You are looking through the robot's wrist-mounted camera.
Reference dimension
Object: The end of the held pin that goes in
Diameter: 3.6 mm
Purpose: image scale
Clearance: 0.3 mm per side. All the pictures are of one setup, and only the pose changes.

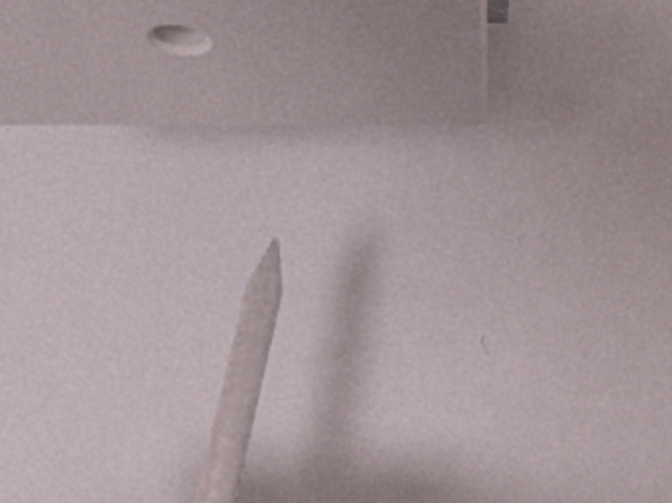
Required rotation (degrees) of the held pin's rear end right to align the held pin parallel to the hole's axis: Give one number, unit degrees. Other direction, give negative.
10

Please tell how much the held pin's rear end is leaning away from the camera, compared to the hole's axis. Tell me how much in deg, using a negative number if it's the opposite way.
-5

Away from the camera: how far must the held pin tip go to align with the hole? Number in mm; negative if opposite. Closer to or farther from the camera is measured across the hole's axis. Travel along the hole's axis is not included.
-19.6

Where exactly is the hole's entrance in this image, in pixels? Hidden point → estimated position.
(179, 40)

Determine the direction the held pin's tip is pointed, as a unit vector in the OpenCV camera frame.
[0.15, -0.95, 0.29]

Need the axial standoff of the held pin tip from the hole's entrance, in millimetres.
9.7 mm

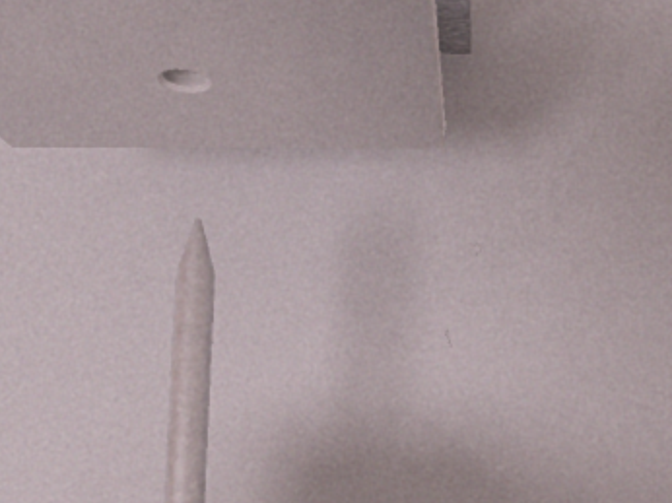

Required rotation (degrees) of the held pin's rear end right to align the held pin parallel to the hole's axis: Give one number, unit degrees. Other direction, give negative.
0

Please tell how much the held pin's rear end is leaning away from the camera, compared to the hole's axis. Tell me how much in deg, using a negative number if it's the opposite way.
0

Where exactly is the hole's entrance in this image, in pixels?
(184, 81)

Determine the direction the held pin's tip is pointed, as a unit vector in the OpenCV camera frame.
[0.00, -0.99, 0.17]

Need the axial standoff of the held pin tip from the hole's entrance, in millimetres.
13.7 mm

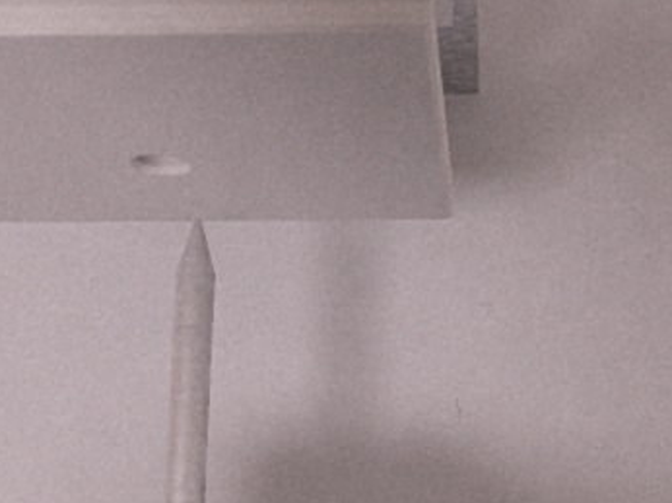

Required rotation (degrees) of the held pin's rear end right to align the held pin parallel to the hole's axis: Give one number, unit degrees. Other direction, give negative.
1

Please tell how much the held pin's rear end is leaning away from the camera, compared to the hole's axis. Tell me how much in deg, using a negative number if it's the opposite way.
-1

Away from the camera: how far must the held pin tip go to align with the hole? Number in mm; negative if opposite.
-8.5

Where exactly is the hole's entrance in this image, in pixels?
(160, 165)

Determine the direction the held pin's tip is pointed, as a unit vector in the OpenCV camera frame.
[0.00, -0.99, 0.17]

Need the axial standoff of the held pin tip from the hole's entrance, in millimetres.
2.0 mm

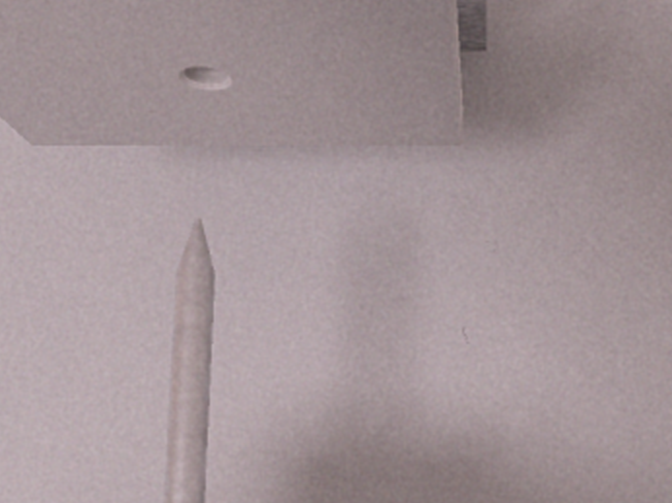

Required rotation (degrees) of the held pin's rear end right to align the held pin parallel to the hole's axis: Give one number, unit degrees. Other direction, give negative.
0

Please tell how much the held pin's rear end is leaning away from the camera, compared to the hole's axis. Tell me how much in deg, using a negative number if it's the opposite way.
0

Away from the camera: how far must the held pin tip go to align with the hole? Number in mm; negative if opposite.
0.0

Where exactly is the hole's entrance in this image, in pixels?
(205, 78)

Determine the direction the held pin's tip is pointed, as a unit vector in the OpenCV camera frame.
[0.00, -0.99, 0.17]

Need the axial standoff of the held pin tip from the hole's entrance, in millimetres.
14.1 mm

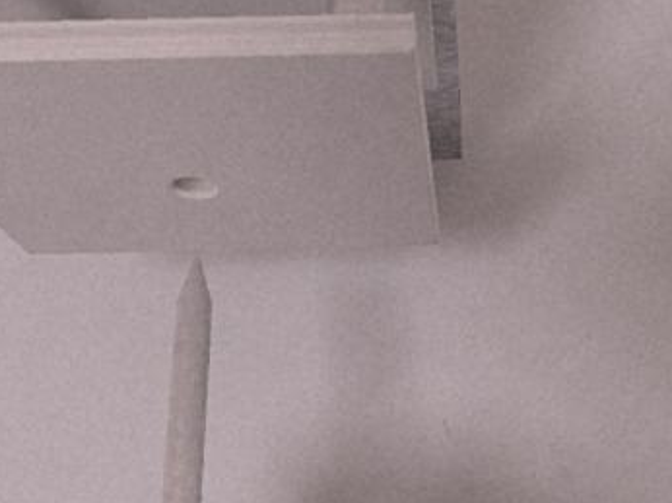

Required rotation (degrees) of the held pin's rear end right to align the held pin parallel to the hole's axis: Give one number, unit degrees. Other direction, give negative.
1

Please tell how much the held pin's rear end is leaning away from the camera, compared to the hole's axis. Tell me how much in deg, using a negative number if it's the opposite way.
-10

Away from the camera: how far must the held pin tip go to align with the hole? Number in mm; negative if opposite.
-2.5

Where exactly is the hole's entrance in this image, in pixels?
(193, 188)

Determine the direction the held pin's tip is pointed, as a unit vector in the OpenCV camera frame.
[-0.07, -0.90, 0.43]

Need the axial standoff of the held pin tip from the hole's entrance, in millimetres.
6.7 mm

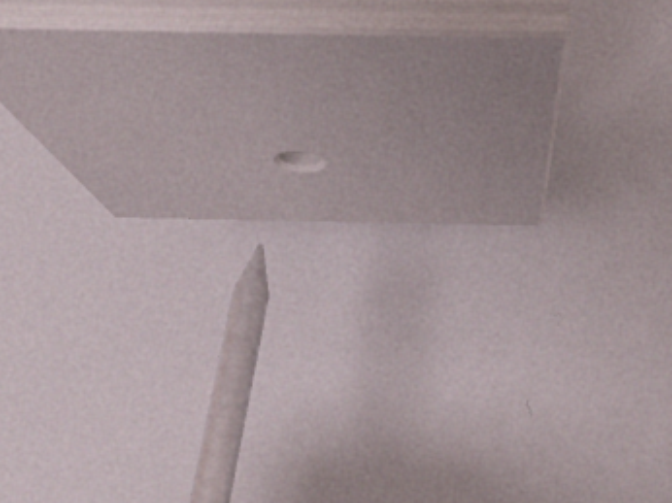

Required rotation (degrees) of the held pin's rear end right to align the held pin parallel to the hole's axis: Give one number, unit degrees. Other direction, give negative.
6

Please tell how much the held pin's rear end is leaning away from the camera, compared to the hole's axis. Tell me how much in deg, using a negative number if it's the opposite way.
-7

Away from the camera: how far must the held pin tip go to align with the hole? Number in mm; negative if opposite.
-5.7

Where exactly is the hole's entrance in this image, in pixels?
(299, 162)

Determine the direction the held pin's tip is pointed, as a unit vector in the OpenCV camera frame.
[0.10, -0.93, 0.35]

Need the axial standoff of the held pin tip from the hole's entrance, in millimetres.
6.9 mm

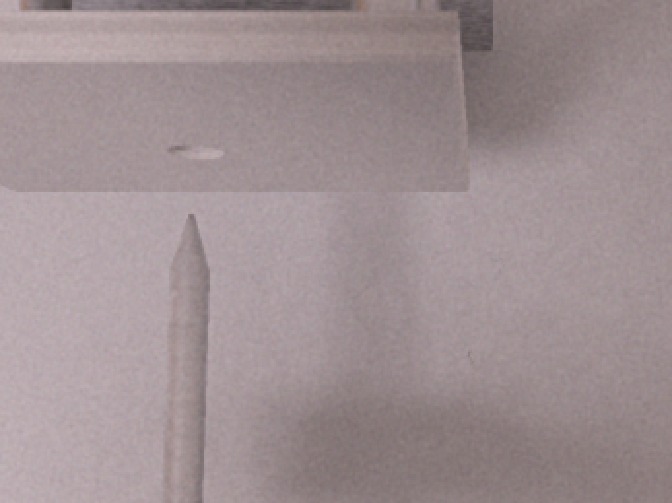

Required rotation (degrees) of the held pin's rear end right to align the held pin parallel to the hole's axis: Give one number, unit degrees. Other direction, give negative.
1

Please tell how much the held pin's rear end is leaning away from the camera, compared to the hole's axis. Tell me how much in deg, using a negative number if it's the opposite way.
-5

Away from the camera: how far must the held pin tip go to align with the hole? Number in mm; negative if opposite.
-2.3

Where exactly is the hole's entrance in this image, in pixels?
(195, 152)

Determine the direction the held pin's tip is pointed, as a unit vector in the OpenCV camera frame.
[0.00, -0.99, 0.12]

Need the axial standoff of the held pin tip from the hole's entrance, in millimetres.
5.2 mm

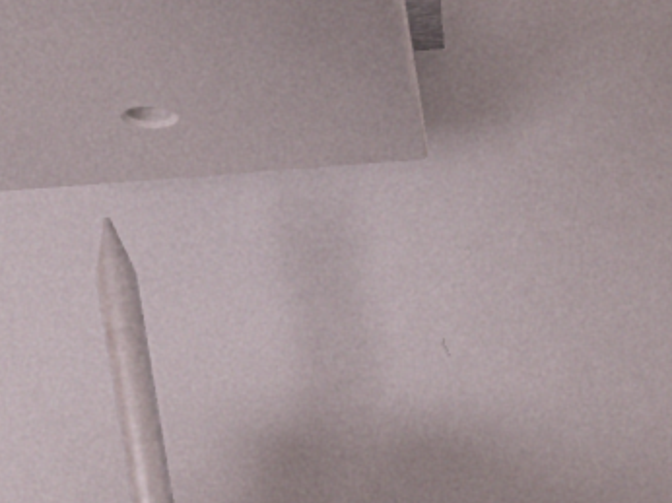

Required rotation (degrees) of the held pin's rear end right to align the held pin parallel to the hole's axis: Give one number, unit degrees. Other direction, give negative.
-7

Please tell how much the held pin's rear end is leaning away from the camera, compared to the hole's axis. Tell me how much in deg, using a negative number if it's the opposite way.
1

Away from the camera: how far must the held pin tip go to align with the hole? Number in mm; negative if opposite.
-2.3

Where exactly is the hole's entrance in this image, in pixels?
(149, 117)

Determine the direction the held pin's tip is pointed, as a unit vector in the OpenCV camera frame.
[-0.19, -0.98, 0.08]

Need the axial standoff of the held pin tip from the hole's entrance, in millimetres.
8.8 mm
